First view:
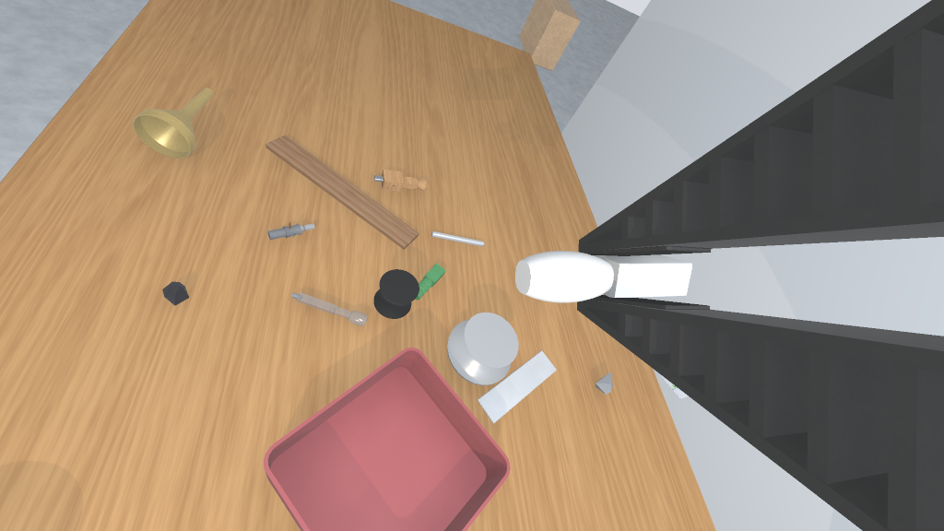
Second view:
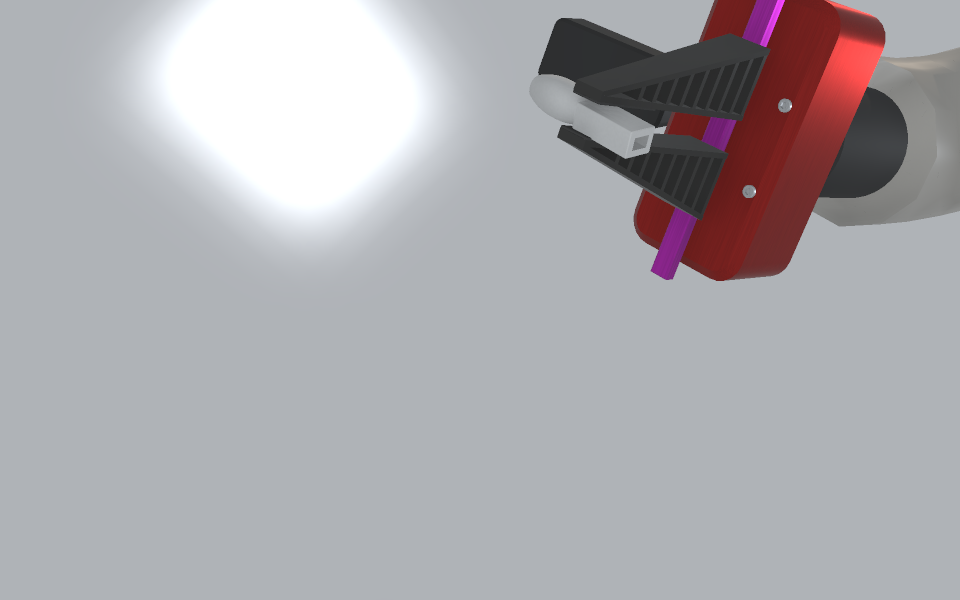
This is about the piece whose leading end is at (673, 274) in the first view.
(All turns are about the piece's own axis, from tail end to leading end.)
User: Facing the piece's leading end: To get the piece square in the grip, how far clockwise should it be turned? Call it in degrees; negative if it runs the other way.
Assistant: 14
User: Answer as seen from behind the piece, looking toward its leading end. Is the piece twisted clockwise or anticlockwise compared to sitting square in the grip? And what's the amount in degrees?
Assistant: 14° clockwise
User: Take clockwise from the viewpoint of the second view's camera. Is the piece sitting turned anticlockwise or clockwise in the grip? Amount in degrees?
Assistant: 14° anticlockwise
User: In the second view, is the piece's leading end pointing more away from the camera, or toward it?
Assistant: Toward
